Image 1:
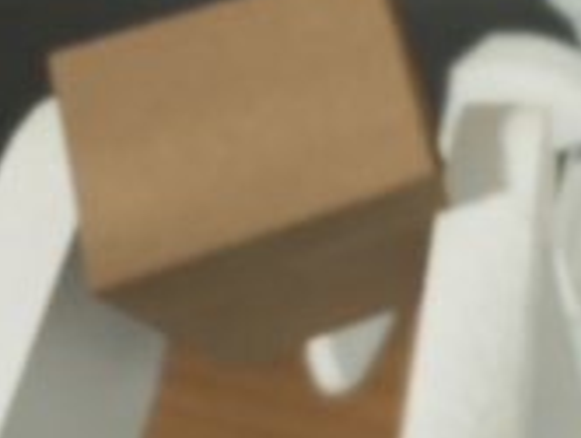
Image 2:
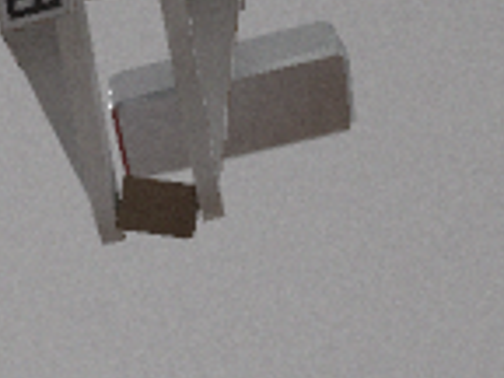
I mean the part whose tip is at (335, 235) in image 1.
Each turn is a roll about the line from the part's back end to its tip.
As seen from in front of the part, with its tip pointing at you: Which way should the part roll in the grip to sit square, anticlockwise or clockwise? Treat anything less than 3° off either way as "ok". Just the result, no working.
anticlockwise
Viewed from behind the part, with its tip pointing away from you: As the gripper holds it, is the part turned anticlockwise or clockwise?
anticlockwise
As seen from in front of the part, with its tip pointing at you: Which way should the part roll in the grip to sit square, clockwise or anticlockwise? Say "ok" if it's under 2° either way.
anticlockwise
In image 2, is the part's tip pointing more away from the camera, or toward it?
toward
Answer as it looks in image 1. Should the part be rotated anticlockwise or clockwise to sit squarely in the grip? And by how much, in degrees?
21° clockwise
